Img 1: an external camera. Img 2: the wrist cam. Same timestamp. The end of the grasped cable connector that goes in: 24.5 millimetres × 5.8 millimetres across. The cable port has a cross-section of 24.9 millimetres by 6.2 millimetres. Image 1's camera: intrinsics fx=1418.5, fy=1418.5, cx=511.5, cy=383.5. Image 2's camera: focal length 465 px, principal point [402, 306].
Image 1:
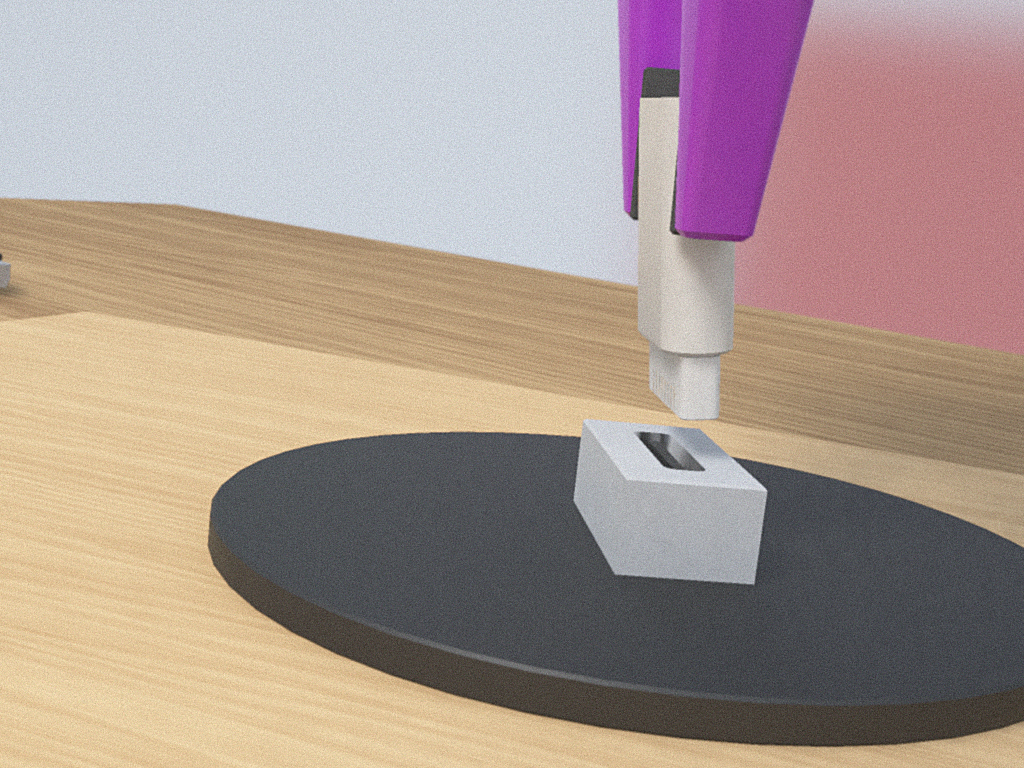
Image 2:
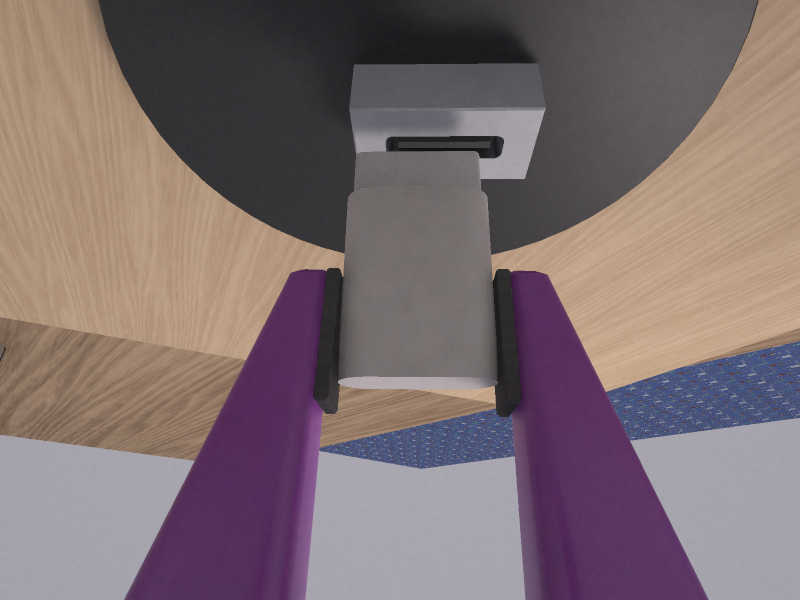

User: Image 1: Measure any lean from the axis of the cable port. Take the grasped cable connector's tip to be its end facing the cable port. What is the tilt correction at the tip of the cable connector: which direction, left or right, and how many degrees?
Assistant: Left, 6.5°
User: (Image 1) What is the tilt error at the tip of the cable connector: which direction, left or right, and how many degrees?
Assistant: Right, 6.5°
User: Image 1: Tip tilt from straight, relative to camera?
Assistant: 2.2° away from the camera.
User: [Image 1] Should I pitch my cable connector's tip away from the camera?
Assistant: No.
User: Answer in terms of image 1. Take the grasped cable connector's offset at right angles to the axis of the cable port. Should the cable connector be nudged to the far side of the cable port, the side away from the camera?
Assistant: No
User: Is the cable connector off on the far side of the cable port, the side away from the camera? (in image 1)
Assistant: Yes
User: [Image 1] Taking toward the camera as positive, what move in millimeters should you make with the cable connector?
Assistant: 6 mm
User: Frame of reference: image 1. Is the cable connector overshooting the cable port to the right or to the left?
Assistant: right
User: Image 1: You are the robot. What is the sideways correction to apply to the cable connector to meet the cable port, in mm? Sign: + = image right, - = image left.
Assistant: -1 mm
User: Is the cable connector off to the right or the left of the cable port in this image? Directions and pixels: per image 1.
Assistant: The right
